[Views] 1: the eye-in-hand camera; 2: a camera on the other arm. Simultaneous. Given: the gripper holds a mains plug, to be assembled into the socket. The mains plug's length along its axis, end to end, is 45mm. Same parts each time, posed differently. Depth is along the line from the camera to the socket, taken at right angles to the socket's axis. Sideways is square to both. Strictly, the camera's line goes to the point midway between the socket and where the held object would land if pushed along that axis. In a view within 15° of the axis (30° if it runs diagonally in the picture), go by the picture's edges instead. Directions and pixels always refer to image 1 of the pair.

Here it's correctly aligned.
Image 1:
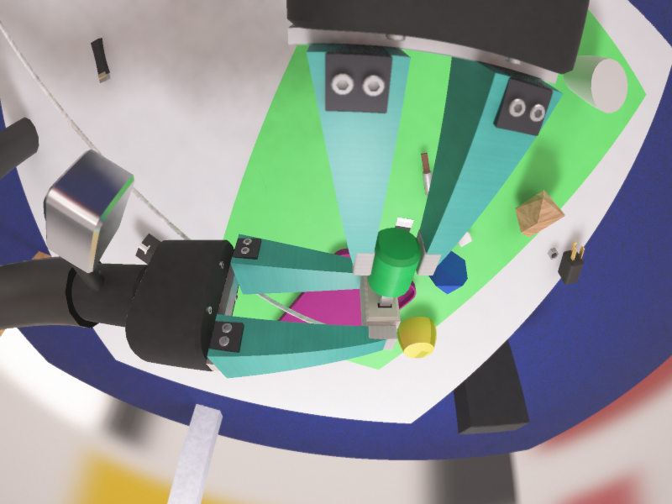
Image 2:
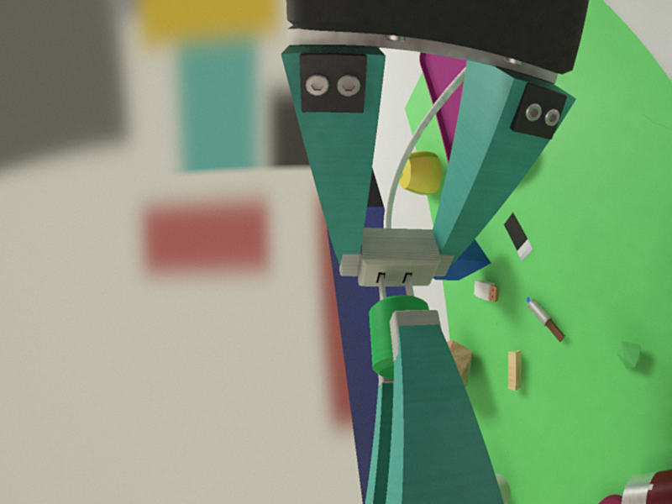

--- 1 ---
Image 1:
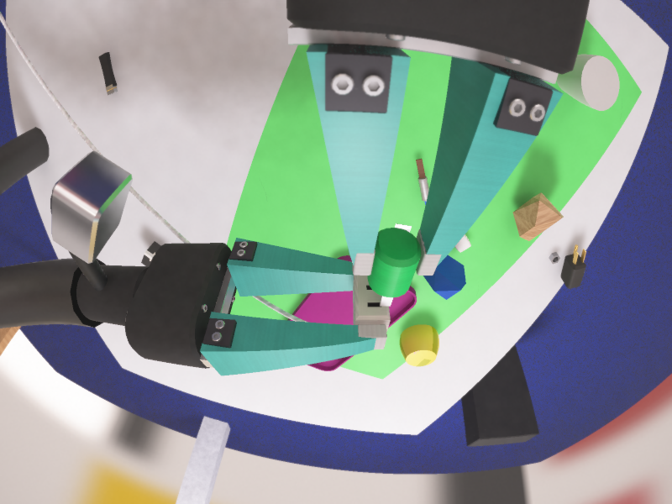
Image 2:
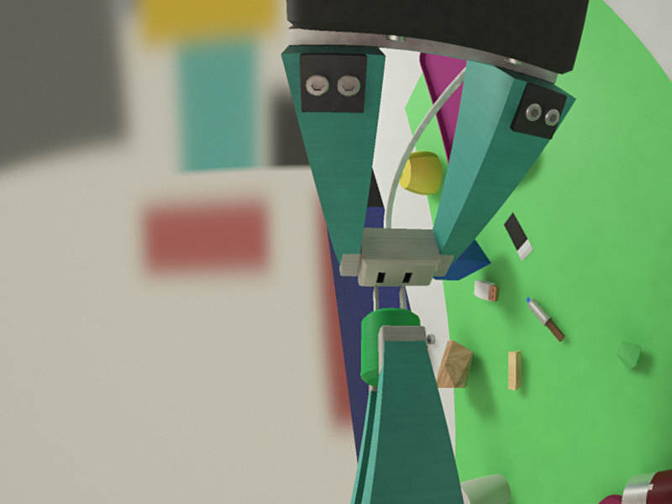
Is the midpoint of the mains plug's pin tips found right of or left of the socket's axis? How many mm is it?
right, 6 mm
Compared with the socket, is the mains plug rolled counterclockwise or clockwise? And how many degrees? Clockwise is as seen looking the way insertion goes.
counterclockwise, 1 degree
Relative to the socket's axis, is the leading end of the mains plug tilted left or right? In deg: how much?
left, 2 degrees
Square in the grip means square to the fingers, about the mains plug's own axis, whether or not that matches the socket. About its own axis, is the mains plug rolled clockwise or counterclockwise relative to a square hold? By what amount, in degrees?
0 degrees
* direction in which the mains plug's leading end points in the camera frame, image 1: [-0.01, 0.67, 0.74]

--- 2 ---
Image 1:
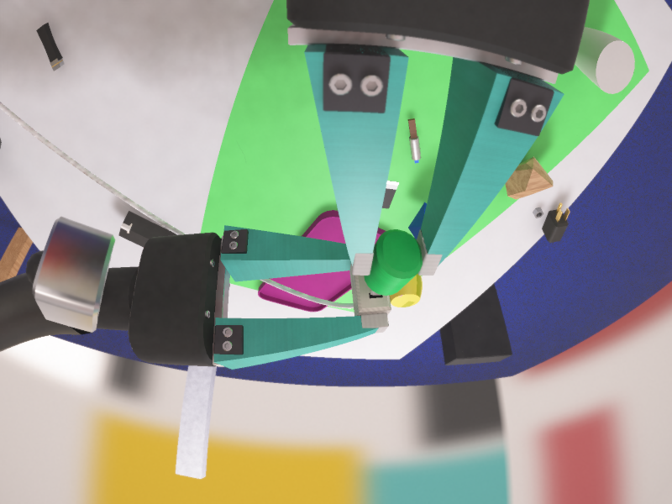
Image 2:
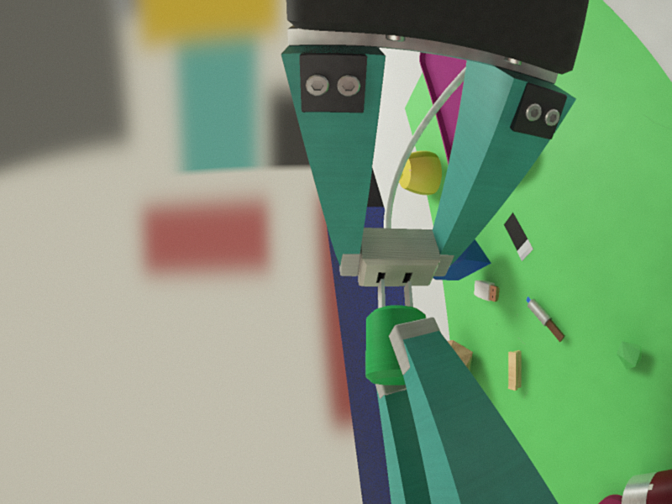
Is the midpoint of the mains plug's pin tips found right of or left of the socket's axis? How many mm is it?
0 mm
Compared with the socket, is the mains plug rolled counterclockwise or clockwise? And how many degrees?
clockwise, 5 degrees
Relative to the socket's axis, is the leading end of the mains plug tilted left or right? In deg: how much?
left, 7 degrees
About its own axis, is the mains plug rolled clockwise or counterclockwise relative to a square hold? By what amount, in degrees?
0 degrees
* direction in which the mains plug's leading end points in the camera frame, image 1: [-0.14, 0.44, 0.89]

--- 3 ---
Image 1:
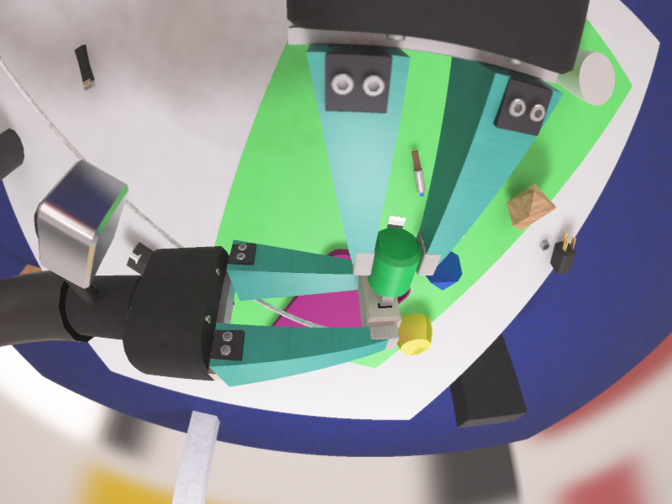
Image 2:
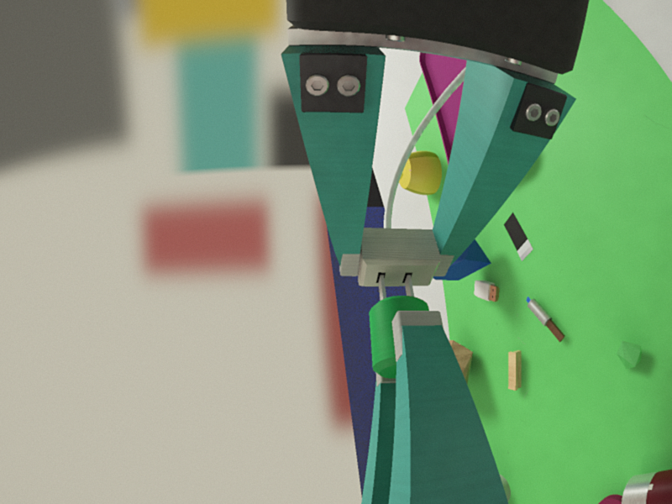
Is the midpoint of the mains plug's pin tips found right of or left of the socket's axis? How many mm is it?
0 mm
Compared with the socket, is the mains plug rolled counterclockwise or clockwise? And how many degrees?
0 degrees
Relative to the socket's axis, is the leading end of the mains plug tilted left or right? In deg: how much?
0 degrees
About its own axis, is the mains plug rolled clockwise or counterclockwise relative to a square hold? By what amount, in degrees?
counterclockwise, 3 degrees
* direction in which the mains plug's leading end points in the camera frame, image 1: [-0.01, 0.67, 0.74]

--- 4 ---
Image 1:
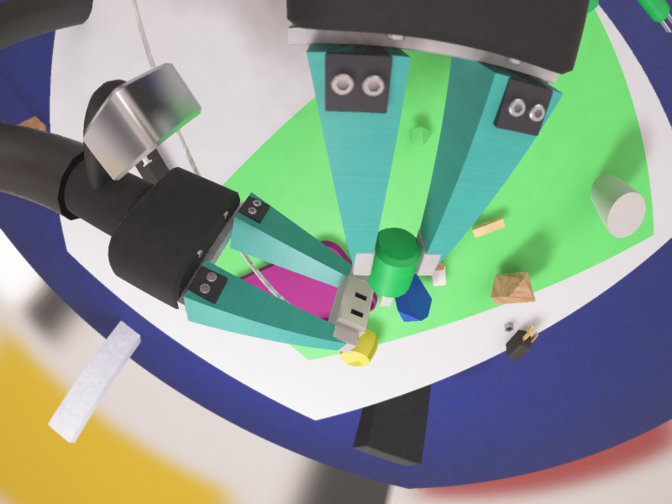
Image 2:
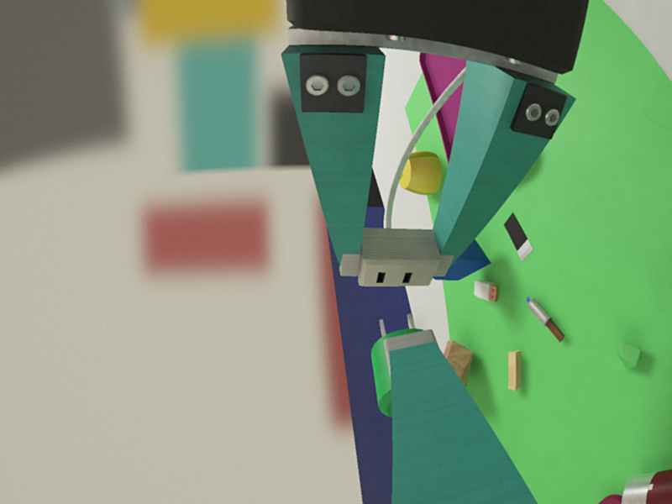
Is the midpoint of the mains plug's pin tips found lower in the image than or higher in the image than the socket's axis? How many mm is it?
lower, 6 mm
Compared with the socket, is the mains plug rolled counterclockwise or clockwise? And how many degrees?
counterclockwise, 14 degrees
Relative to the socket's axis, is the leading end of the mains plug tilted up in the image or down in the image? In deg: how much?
down, 18 degrees
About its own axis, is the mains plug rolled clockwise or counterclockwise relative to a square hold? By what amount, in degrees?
0 degrees
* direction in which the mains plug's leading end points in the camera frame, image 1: [-0.01, 0.67, 0.74]
